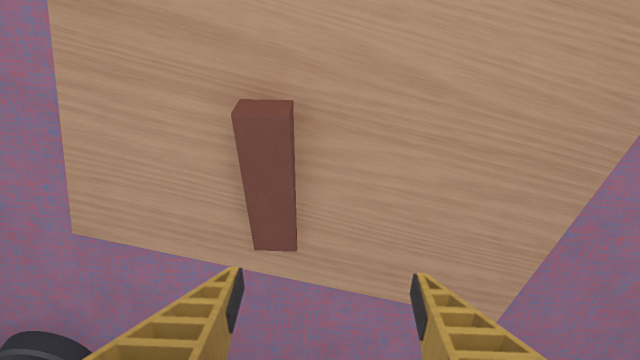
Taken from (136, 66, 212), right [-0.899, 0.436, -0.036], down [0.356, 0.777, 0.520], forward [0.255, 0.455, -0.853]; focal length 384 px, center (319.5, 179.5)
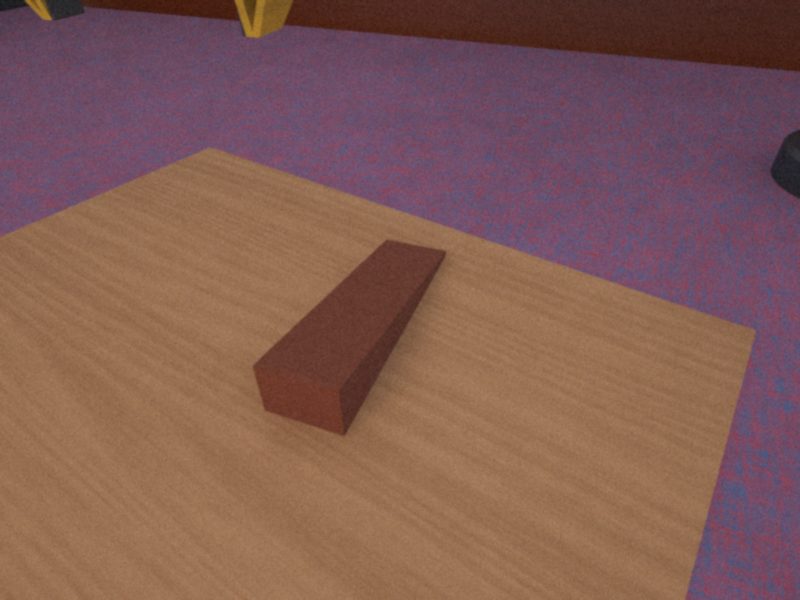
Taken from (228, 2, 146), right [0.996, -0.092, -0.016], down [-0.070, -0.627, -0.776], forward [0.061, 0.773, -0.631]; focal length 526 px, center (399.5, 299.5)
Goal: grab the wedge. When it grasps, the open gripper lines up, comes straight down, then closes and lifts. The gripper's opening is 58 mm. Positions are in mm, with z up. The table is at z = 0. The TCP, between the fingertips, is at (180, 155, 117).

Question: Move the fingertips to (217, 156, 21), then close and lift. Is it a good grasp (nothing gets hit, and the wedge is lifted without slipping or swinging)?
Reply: No.

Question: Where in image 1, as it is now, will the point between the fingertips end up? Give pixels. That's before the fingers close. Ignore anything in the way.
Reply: (273, 178)
